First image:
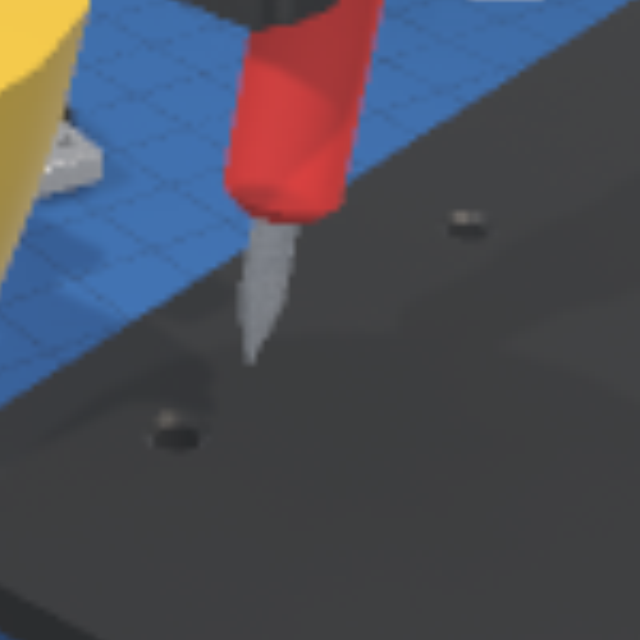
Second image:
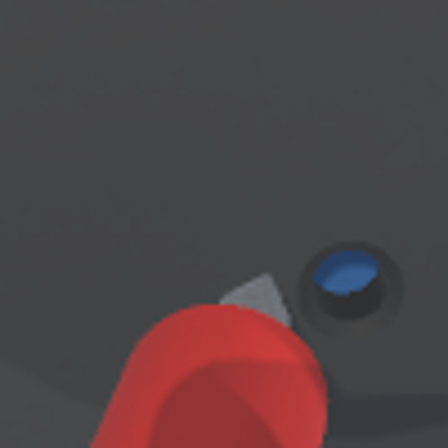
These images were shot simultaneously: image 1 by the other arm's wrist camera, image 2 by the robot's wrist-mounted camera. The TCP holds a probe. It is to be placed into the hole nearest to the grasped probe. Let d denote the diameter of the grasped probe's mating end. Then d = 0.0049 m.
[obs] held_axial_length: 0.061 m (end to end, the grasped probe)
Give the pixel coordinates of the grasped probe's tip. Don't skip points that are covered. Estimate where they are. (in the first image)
(248, 362)
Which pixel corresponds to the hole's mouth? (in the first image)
(177, 430)
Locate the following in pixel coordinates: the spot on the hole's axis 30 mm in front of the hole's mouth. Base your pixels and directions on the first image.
(185, 193)
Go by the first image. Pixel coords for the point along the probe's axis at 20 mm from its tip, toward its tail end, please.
(281, 192)
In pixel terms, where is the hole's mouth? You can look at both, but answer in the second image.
(350, 291)
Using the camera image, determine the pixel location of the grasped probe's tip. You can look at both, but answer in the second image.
(266, 279)
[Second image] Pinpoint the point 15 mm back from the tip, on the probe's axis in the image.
(235, 367)
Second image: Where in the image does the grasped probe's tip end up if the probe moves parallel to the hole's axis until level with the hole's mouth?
(259, 235)
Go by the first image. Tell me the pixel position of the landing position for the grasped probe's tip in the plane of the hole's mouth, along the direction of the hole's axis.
(245, 424)
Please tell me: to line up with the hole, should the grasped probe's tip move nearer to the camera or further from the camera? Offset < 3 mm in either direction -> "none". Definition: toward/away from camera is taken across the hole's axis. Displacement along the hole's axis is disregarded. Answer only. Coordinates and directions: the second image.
further
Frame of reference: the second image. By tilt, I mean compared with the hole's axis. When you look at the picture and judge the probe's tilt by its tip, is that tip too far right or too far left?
The tip is too far right.
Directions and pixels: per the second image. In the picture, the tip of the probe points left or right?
right
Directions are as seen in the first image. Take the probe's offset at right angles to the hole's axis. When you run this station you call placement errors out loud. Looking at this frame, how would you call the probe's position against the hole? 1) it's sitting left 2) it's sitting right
2
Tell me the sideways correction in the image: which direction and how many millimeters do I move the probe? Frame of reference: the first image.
Left, 7.7 mm
